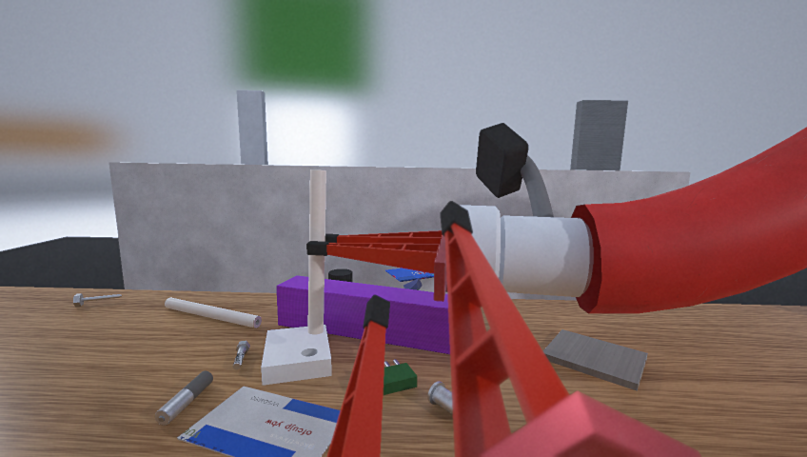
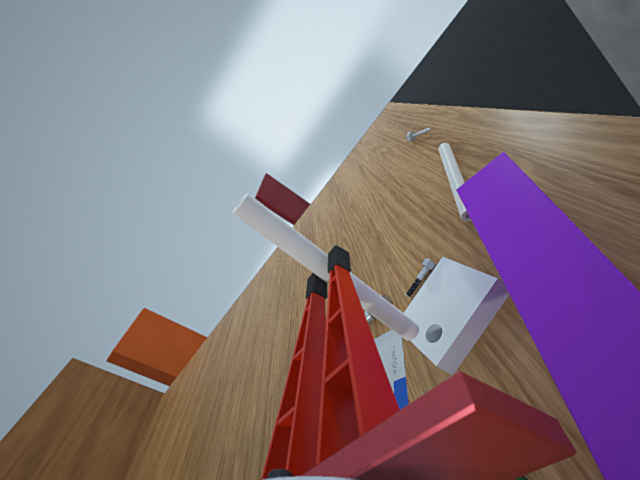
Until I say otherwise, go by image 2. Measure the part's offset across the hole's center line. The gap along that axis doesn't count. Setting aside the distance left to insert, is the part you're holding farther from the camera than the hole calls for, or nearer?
Nearer
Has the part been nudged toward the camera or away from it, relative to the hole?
Toward it
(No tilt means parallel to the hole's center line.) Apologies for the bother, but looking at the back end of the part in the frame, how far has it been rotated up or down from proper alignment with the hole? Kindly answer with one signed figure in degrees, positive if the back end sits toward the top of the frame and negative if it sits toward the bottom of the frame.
+4.1°
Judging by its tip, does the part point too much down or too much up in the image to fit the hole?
down
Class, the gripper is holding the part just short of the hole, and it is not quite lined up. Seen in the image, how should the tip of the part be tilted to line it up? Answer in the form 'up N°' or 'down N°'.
up 4.1°
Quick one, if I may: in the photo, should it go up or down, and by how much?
Up, 6.2 mm
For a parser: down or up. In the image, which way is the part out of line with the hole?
down
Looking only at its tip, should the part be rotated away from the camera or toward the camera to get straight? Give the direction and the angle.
Toward the camera, 3.0°
